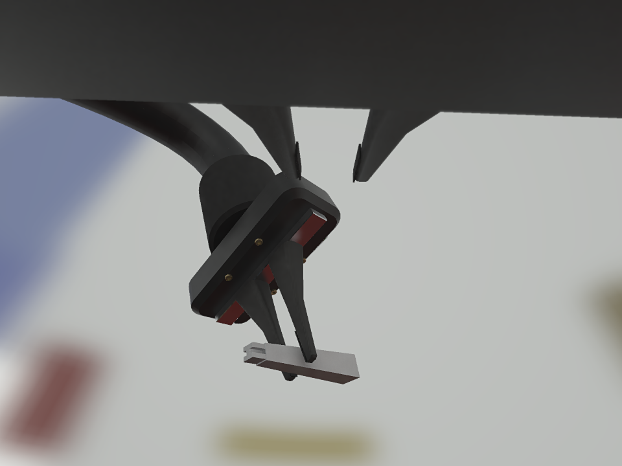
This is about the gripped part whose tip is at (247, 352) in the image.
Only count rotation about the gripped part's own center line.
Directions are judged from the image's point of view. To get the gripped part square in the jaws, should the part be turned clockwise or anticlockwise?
Anticlockwise

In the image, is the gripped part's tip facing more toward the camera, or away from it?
Toward
